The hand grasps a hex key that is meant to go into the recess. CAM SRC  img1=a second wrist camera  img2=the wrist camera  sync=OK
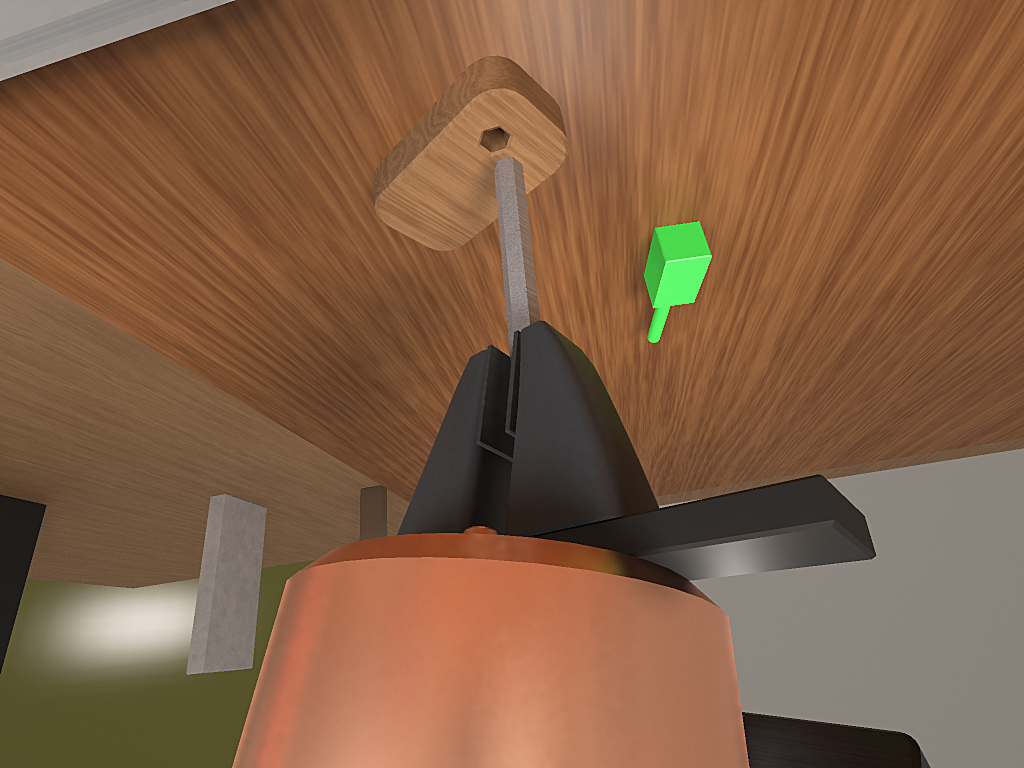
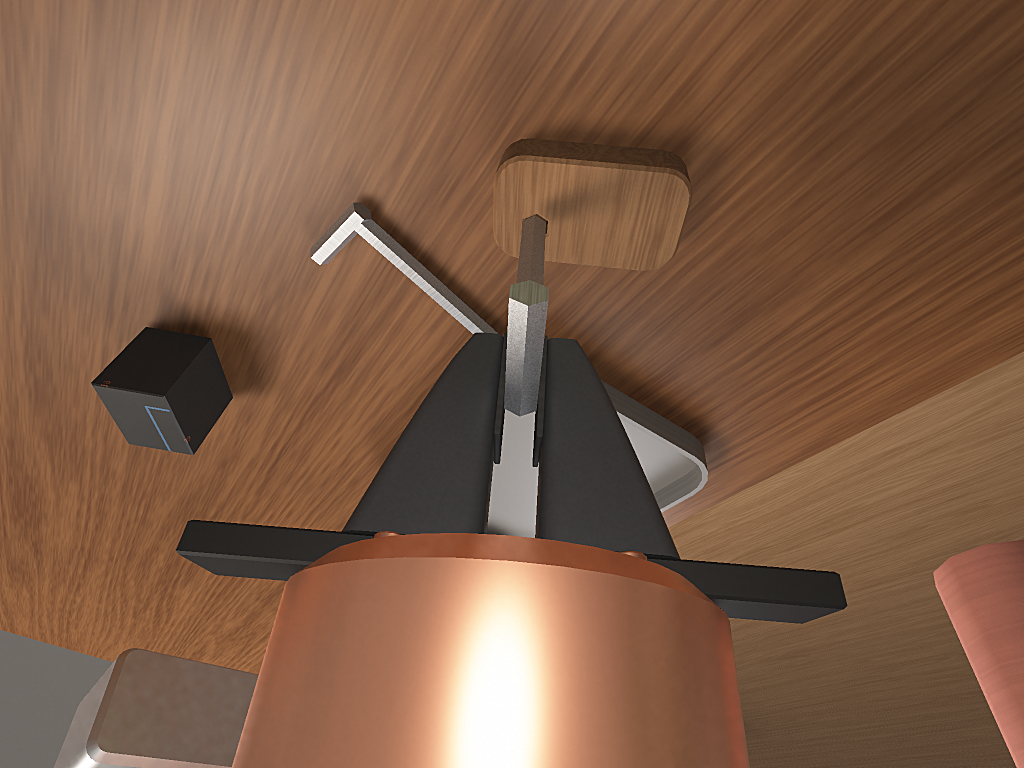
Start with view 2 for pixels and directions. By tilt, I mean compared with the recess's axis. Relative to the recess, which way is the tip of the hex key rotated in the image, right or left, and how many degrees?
Left, 3.1 degrees
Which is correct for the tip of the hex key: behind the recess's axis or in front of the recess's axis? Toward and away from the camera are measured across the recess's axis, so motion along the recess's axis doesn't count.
in front
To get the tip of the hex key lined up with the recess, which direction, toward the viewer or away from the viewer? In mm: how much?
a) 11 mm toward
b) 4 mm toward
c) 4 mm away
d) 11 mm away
c
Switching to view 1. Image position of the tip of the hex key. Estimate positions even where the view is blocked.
(508, 166)
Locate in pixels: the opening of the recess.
(495, 141)
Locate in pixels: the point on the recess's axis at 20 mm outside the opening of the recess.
(502, 194)
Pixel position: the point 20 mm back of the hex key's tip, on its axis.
(513, 224)
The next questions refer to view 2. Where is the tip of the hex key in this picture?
(534, 226)
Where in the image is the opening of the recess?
(535, 227)
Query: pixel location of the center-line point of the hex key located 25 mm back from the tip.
(530, 271)
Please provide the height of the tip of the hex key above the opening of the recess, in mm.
7
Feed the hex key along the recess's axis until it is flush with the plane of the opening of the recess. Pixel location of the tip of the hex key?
(536, 215)
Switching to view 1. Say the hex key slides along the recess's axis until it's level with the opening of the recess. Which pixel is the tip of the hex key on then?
(505, 149)
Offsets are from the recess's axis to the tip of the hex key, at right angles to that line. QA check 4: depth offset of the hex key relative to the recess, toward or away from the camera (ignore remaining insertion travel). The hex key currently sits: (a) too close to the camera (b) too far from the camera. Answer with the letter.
b
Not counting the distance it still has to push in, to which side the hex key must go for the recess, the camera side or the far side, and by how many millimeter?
To the camera side, 3 mm.
